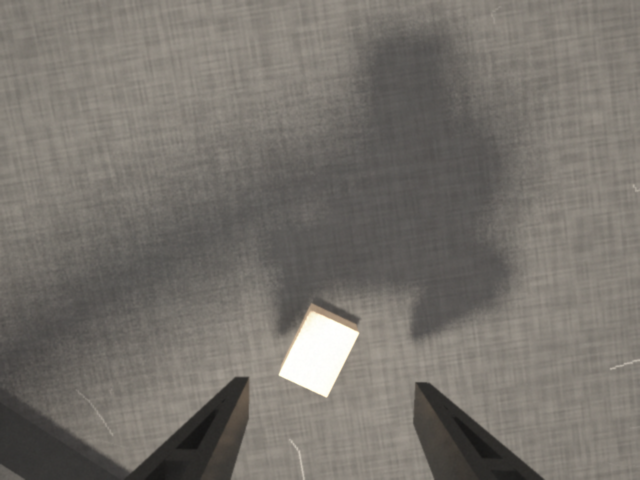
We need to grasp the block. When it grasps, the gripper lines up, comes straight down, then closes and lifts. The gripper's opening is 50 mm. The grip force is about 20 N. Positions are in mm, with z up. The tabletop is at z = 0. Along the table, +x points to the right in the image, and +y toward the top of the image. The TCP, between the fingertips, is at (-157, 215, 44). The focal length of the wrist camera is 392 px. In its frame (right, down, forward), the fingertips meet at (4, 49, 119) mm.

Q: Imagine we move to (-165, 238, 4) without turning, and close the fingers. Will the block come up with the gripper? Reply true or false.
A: false

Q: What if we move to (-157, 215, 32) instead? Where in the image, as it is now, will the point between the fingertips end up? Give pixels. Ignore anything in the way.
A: (330, 382)

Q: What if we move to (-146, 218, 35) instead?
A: (366, 377)

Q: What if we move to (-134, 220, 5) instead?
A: (387, 339)
